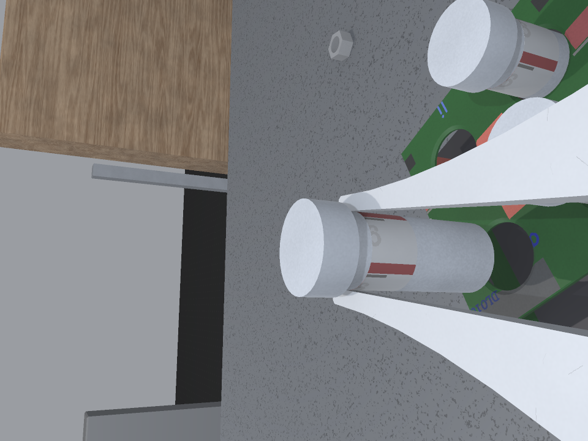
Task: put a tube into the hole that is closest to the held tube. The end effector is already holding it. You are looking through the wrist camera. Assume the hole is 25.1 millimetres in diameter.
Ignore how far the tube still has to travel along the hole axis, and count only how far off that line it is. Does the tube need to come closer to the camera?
No.
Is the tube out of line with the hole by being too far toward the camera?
Yes
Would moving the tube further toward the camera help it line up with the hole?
No
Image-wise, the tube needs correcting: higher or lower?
Higher
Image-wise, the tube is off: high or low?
Low
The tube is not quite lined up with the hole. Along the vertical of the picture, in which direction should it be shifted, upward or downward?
Upward
